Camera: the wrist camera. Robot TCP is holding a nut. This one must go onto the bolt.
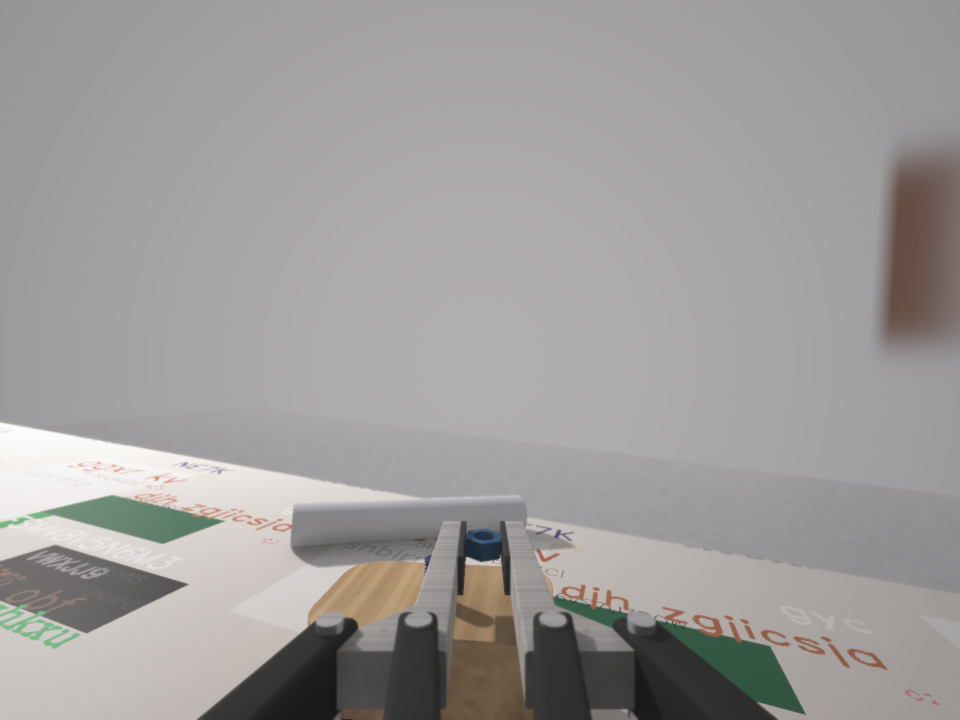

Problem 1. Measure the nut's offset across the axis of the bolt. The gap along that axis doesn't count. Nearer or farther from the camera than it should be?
nearer

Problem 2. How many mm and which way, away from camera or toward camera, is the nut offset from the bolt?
4.6 mm toward the camera.

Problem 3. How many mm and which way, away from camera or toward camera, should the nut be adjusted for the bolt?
4.6 mm away from the camera.

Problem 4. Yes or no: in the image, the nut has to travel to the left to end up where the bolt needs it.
Yes

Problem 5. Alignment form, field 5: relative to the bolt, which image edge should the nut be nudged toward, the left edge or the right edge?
Left edge

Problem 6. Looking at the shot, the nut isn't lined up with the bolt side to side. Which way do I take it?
Left

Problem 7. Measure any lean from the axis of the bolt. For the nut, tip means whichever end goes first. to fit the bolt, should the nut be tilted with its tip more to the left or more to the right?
right

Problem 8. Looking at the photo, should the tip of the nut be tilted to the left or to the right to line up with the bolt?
To the right.
